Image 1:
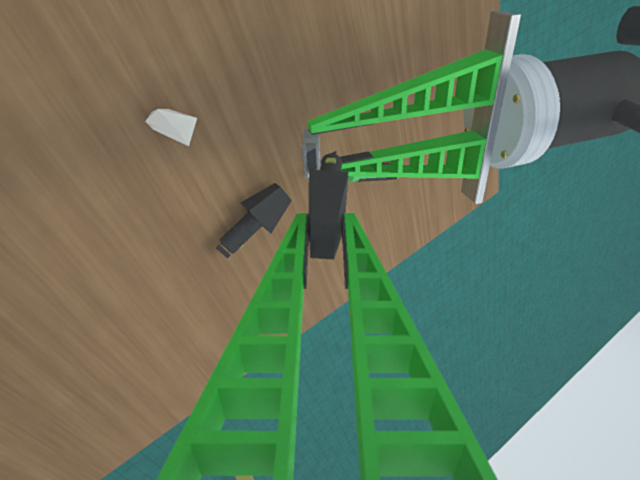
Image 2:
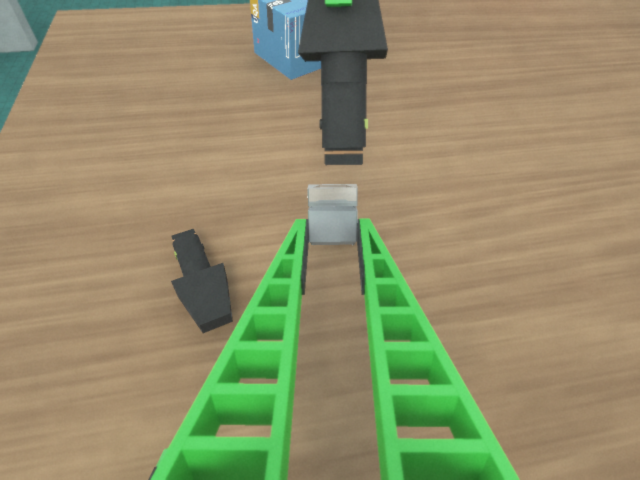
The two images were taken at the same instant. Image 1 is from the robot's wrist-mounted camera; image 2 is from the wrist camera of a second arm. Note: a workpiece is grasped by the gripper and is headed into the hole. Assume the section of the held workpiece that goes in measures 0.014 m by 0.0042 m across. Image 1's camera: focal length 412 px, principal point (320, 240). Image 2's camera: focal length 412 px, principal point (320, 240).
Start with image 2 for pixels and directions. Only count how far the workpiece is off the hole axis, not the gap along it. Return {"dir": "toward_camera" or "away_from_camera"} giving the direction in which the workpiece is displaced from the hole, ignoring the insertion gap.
{"dir": "toward_camera"}

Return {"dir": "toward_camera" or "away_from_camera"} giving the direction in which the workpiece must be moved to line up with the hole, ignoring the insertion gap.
{"dir": "away_from_camera"}

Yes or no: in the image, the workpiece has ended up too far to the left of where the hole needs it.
No

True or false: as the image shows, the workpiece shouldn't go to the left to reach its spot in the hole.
False

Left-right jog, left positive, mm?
4.4 mm

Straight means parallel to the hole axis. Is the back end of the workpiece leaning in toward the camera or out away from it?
away

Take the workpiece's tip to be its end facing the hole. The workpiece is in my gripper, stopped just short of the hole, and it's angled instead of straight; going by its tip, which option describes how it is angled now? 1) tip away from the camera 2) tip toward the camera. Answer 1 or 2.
2

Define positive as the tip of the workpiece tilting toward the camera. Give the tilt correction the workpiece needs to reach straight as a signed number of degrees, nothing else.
-4
